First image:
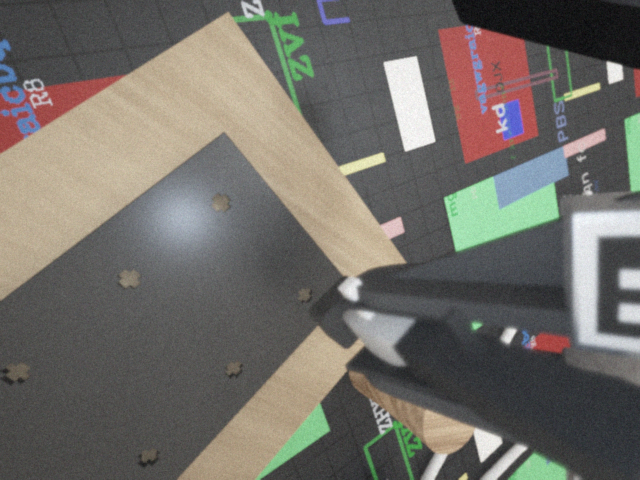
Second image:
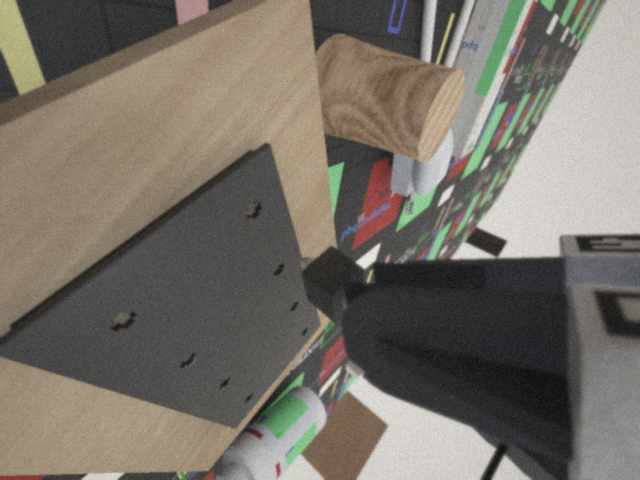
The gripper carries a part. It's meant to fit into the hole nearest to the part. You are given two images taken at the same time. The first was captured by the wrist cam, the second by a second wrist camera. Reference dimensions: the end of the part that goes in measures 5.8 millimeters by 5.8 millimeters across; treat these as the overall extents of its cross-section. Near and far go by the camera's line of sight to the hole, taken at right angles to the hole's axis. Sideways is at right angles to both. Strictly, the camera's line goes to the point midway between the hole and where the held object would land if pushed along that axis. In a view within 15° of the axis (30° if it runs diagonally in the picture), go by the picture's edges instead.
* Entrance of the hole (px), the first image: (305, 295)
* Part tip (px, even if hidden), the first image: (329, 301)
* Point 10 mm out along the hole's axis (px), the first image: (315, 301)
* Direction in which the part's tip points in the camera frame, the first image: [-0.37, 0.00, 0.93]
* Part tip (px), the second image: (303, 261)
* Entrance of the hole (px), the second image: (254, 210)
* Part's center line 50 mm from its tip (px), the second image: (474, 397)
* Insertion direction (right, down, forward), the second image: [-0.76, -0.46, 0.45]
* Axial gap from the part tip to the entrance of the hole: 27 mm
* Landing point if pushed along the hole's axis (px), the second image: (241, 219)
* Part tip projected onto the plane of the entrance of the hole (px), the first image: (298, 284)

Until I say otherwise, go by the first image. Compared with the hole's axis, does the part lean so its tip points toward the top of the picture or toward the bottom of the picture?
Down

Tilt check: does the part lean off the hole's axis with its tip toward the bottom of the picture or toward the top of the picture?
Down

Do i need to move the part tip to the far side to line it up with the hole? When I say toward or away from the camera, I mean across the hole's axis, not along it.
Yes

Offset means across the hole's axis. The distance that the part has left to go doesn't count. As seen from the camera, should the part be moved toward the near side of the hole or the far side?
far

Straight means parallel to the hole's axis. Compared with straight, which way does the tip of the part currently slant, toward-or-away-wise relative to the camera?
Away from the camera

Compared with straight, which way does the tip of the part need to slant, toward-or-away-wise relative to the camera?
Toward the camera

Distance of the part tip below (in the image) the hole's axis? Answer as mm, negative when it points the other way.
-2

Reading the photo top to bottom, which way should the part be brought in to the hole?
Toward the bottom

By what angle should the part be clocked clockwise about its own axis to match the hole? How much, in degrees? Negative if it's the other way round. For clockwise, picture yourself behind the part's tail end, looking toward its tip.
-2.8

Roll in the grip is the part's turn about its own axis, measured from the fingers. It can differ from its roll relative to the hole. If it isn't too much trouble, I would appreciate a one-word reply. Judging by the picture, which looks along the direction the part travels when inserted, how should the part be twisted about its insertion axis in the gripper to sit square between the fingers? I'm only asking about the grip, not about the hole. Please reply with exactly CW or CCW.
CW

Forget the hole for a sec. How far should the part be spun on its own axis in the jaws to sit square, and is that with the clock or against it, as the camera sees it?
30.0 degrees with the clock

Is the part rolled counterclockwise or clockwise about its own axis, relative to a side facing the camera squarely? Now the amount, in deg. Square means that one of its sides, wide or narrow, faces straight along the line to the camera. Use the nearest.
Clockwise, 22.8 degrees
